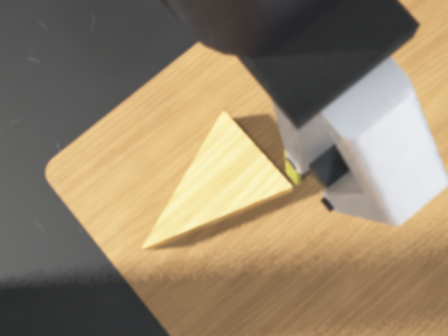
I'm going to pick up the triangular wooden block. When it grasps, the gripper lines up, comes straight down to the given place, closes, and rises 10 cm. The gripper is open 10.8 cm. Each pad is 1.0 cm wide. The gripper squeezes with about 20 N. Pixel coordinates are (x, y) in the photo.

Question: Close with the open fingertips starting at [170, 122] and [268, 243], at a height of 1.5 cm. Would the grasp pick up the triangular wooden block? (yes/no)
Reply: yes
